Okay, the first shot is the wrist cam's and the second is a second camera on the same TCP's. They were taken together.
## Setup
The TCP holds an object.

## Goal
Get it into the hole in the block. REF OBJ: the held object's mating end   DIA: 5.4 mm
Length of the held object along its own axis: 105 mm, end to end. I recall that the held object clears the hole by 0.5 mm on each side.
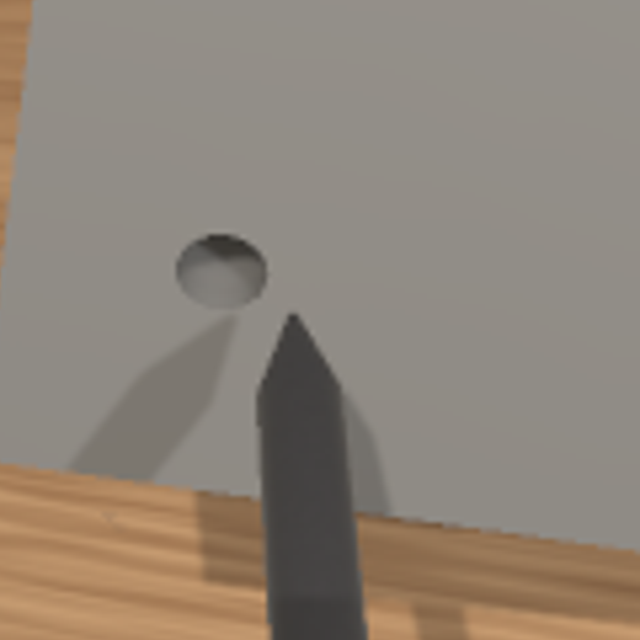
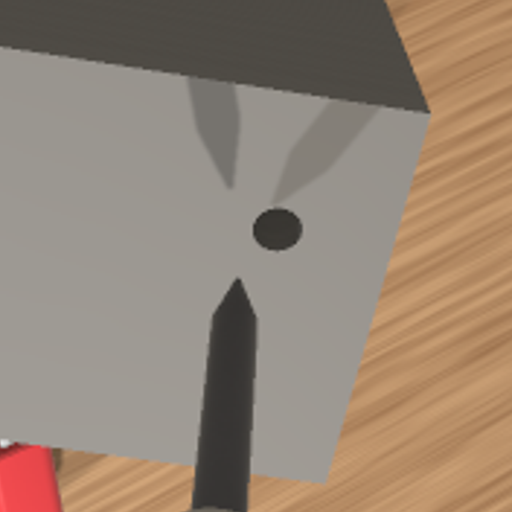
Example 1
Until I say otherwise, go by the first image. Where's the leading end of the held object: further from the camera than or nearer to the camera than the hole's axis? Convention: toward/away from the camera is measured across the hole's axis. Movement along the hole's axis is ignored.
nearer

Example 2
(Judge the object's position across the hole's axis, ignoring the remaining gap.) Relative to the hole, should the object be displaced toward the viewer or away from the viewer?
Away from the viewer

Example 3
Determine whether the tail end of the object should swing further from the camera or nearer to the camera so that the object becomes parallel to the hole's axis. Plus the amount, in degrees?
1° further

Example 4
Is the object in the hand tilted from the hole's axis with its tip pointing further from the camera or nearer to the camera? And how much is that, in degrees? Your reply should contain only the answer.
1° further
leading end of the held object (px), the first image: (293, 317)
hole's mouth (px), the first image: (222, 272)
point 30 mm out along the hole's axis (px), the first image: (178, 595)
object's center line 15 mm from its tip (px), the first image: (305, 475)
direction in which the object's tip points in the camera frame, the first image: [-0.10, -0.42, 0.90]
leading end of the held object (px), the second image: (238, 280)
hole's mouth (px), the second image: (277, 229)
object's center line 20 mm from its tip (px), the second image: (228, 394)
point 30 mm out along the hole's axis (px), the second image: (302, 393)
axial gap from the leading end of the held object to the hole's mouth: 7.6 mm
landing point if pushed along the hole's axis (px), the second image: (234, 244)
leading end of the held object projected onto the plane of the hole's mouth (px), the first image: (299, 247)

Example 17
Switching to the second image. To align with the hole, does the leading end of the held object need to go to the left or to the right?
right

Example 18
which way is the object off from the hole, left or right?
left
